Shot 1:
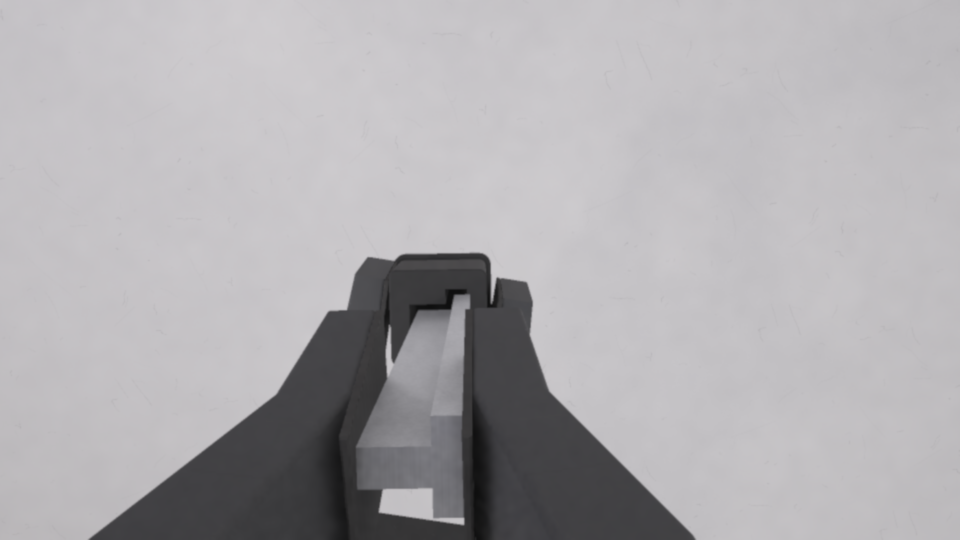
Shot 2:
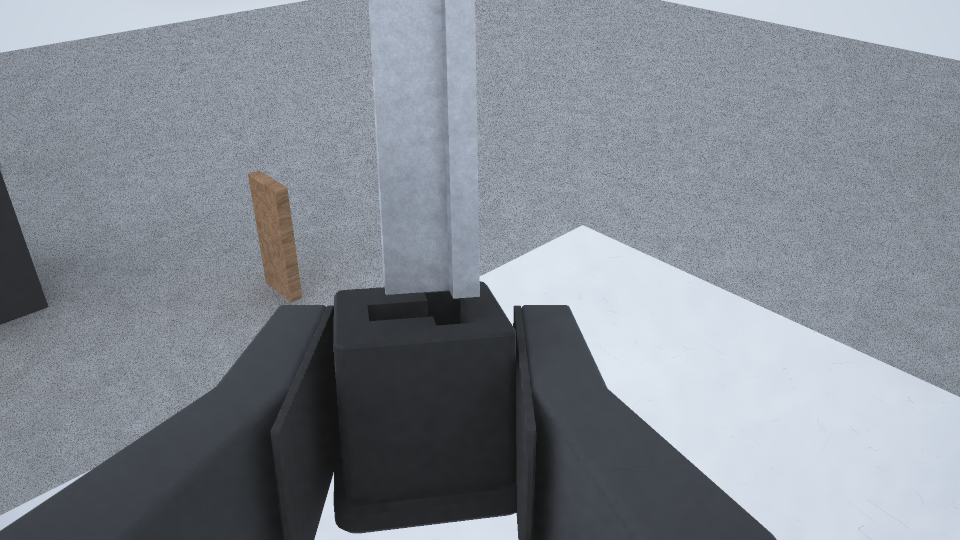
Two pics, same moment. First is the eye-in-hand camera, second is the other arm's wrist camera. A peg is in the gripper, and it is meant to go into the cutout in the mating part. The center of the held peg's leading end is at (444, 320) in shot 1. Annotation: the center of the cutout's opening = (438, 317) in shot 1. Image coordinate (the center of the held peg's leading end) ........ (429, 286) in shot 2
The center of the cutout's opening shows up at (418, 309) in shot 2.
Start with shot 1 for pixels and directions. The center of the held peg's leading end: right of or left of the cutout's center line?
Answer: right
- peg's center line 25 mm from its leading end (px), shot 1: (439, 343)
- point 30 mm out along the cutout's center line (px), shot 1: (430, 345)
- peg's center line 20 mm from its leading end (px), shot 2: (423, 138)
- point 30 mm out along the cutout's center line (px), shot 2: (409, 85)
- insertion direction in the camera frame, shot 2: [0.02, 0.96, 0.28]
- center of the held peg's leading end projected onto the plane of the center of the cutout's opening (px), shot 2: (429, 308)
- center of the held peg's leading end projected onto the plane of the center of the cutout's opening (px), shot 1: (445, 318)
